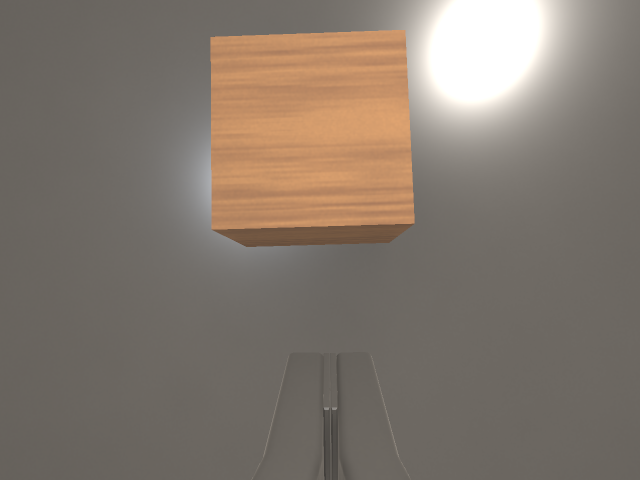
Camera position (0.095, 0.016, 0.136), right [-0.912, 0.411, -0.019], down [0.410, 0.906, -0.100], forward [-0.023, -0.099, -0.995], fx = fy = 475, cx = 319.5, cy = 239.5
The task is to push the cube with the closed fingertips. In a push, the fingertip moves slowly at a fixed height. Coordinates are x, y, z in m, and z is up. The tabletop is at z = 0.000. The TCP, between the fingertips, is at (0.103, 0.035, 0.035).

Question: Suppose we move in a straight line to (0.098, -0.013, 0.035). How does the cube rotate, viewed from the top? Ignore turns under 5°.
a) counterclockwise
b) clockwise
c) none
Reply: b

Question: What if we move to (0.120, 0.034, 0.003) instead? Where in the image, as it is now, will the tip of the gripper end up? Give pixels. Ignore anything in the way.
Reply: (274, 386)

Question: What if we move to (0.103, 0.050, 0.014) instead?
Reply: (355, 427)
